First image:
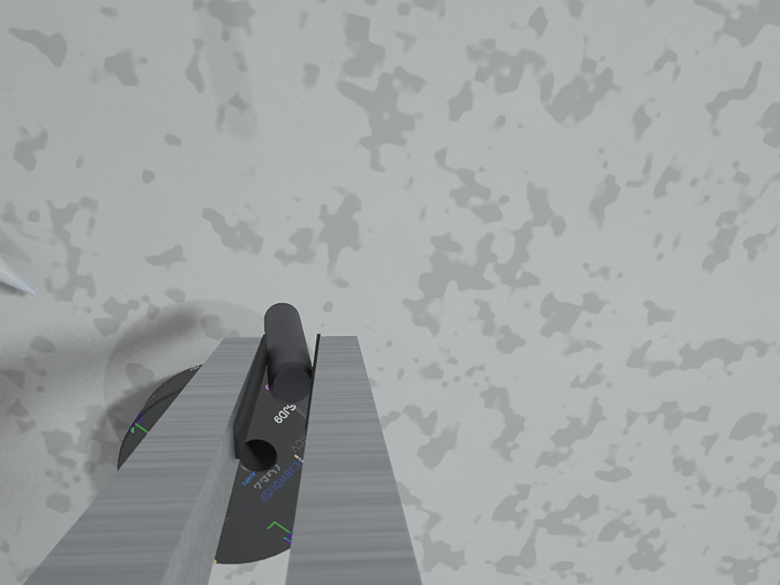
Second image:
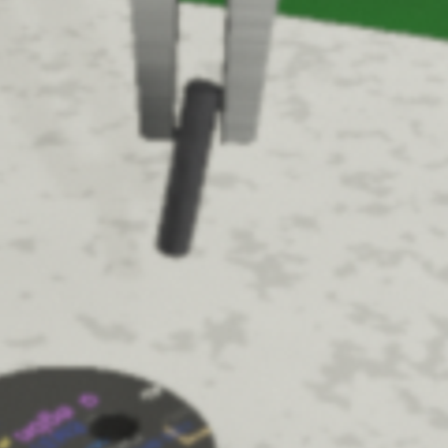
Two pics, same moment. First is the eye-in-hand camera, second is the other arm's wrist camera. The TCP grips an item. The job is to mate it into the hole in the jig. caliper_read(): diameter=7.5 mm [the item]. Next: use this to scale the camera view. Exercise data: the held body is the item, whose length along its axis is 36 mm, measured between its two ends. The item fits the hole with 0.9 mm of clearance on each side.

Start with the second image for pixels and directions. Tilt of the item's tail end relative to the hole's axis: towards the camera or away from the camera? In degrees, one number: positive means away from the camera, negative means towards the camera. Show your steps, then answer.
If it were straight, the item would be seen about 61° from end-on
It's seen about 65° from end-on
Its tail end leans 65 - 61 = 4° away from the camera, so its tip points towards the camera
Answer: 4

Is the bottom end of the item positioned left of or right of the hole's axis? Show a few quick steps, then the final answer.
Tip at (171, 252), hole at (112, 426)
Gap along the axis ≈ 13.2 mm
Pushed straight in, it lands at (169, 309)
Its miss has a component of 53.9 px right
Scale that way ≈ 5.27 px/mm
Offset = 53.9 / 5.27 = 10.2 mm
Answer: right

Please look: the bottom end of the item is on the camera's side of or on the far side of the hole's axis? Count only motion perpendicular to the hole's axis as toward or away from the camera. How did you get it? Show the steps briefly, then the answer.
The second image: tip at (171, 252), hole at (112, 426)
The first image: tip at (281, 318), hole at (257, 456)
Let g be the gap along the axis, d the offset away from the second image's camera, and s the offset to the right in the second image
s ≈ 10.2 mm
In the second image it looks 34.4 mm out along the axis: 0.82 g + 0.57 d - 0.01 s = 34.4
In the first image it looks -28.1 mm out along the axis: 0.55 g - 0.8 d - 0.23 s = -28.1
Solving: g = 13.3 mm, d = 41.4 mm
Answer: far side
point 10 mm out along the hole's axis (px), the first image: (251, 480)
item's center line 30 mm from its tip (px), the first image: (290, 372)
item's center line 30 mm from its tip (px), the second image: (199, 110)
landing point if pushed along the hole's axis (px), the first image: (287, 298)

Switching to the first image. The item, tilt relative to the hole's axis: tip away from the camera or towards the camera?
away

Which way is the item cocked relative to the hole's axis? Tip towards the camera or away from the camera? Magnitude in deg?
away, 6°
